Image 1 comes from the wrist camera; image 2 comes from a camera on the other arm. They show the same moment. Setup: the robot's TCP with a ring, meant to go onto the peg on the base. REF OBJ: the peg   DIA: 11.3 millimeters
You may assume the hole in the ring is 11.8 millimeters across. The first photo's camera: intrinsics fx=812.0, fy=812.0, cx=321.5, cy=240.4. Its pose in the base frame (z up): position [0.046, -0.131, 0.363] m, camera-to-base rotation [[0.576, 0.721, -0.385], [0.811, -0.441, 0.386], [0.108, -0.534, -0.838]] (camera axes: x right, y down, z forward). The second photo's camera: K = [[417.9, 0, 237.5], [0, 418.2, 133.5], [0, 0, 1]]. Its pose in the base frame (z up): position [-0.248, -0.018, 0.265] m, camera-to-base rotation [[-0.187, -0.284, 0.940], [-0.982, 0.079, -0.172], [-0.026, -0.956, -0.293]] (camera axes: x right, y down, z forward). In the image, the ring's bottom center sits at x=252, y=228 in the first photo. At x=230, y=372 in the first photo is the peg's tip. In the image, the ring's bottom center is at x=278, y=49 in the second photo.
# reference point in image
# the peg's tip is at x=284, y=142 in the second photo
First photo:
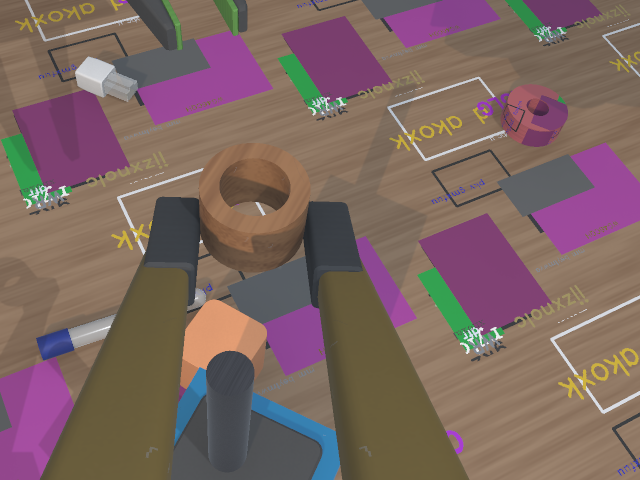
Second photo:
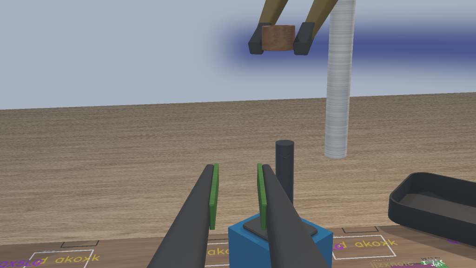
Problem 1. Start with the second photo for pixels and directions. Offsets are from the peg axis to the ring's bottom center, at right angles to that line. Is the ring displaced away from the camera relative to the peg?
No
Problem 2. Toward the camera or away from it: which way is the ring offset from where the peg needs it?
Toward
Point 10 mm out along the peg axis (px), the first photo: x=231, y=355
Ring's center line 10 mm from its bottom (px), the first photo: x=254, y=196
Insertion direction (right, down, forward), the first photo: [-0.11, 0.53, 0.84]
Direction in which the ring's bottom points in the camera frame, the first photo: [-0.11, 0.53, 0.84]
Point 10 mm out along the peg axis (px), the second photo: x=284, y=126
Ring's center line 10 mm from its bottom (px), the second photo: x=278, y=31
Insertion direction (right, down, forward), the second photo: [0.03, 0.96, 0.29]
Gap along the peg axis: 55.8 mm
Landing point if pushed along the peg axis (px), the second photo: x=278, y=143
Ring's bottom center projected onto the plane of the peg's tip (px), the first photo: x=243, y=357
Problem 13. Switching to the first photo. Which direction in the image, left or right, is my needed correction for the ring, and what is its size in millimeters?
Left, 3.0 mm
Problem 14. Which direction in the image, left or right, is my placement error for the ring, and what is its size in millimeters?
Right, 3.0 mm
